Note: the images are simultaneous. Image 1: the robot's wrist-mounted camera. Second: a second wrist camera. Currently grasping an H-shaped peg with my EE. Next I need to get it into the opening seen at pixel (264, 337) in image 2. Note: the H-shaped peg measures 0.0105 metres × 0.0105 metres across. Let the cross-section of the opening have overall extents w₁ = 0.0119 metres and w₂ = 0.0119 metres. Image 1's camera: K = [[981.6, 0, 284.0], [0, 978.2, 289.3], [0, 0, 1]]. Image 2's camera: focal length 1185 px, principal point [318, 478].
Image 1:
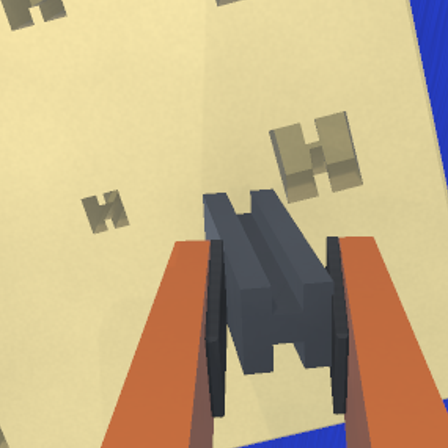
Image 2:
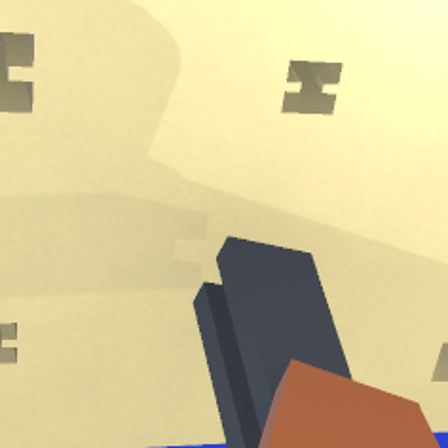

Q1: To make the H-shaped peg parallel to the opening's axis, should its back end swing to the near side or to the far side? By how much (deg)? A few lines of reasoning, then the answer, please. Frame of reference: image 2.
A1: If it were straight, the H-shaped peg would be seen about 38° from end-on
It's seen about 46° from end-on
Its back end leans 46 - 38 = 8° to the far side, so its tip points to the near side
Final answer: 8° to the near side
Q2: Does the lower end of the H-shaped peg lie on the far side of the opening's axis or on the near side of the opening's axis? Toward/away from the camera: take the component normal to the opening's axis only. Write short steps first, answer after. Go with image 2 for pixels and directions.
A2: Image 2: tip at [251, 277], opening at [264, 337]
Image 1: tip at [239, 225], opening at [316, 158]
Let g be the gap along the axis, d the offset away from image 2's camera, and s the offset to the right in image 2
s ≈ 1.2 mm
In image 2 it looks -6.8 mm out along the axis: 0.65 g + 0.76 d = -6.8
In image 1 it looks -13.1 mm across the axis (right is positive): 0.87 d - 0.5 s = -13.1
Solving: g = 6.3 mm, d = -14.4 mm
Final answer: Near side
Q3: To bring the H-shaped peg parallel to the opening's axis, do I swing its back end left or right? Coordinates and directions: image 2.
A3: Right
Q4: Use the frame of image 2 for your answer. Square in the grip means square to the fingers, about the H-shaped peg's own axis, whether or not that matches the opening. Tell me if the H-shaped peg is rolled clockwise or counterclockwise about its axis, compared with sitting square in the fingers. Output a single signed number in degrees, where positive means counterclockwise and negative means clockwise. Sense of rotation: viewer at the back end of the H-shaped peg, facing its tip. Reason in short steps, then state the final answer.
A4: Across its tip, its midline runs from [209, 270] to [291, 285]
Square in the fingers, that would run from [209, 269] to [291, 285]
So it's rolled about 0°
Final answer: 0
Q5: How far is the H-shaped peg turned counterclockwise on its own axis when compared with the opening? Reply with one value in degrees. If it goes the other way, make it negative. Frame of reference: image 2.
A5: -13
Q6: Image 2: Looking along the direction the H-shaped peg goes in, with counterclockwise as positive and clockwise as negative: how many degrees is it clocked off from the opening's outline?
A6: -13°
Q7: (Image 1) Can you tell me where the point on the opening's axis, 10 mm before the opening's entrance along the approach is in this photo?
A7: [319, 176]
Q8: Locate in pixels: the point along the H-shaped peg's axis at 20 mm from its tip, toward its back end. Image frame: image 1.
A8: [260, 270]
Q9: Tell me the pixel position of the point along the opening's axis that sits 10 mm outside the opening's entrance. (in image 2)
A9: [284, 387]
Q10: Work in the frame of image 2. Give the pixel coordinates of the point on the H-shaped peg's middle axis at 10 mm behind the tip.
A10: [269, 342]
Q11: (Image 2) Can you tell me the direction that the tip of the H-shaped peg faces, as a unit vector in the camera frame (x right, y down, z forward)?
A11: [-0.23, -0.80, 0.56]
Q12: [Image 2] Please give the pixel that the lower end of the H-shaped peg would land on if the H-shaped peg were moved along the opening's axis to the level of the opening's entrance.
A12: [238, 247]
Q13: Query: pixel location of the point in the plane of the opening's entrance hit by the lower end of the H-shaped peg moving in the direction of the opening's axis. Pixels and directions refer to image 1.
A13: [240, 211]
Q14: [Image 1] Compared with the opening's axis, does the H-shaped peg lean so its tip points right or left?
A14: Left
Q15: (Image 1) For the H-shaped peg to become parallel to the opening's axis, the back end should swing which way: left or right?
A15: Left
